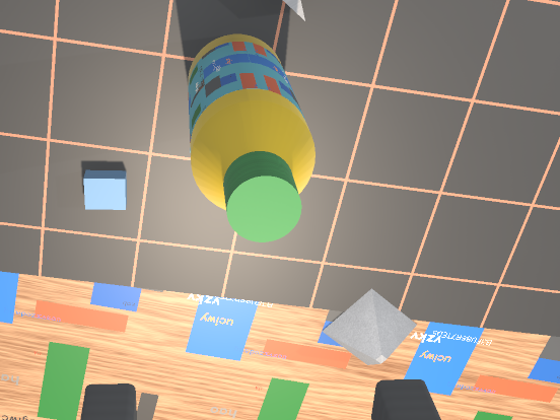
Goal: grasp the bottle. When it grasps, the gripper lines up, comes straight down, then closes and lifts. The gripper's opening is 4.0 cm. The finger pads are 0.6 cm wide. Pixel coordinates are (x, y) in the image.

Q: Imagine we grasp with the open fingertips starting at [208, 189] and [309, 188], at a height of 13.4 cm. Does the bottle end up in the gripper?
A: Yes.
